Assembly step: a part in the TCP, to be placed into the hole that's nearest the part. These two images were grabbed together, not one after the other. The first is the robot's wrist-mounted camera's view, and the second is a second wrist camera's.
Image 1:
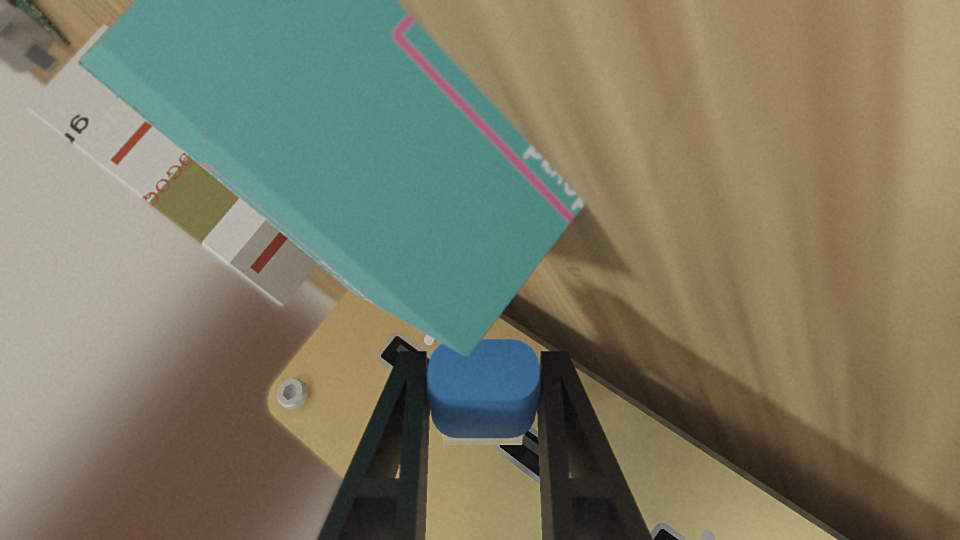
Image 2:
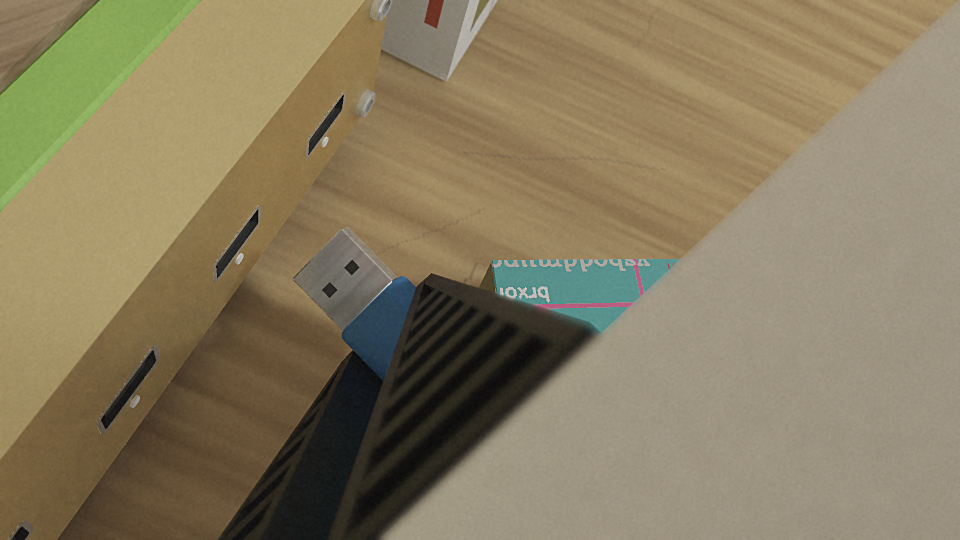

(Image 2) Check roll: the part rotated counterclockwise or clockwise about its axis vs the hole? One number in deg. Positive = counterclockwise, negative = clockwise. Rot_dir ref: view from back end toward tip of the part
39
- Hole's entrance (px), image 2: [237, 243]
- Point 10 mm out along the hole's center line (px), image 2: [291, 271]
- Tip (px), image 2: [320, 252]
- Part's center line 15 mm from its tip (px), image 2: [384, 317]
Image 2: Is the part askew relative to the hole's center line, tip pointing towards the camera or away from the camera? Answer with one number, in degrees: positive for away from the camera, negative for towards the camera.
-2
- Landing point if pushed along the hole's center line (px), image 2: [252, 216]
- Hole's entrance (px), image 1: [535, 454]
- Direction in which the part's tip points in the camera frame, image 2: [-0.70, -0.72, 0.01]
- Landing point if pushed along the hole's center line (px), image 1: [506, 451]
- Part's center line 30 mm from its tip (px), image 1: [483, 369]
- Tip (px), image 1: [483, 430]
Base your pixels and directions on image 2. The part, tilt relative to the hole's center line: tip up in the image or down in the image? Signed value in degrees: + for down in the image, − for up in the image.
-18
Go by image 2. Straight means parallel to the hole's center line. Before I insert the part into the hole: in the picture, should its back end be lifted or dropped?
Lifted
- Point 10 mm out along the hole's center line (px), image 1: [519, 438]
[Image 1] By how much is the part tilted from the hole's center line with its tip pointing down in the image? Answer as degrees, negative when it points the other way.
-2
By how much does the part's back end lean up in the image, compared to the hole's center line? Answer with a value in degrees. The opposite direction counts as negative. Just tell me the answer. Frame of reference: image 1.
-2
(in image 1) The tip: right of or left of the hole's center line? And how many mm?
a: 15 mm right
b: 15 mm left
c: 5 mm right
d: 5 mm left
d
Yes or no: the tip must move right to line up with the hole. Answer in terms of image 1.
Yes
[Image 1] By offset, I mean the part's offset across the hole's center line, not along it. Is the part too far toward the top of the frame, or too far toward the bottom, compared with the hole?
Too far toward the top
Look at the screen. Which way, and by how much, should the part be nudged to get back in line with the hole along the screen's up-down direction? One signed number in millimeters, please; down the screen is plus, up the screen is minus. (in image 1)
+1 mm
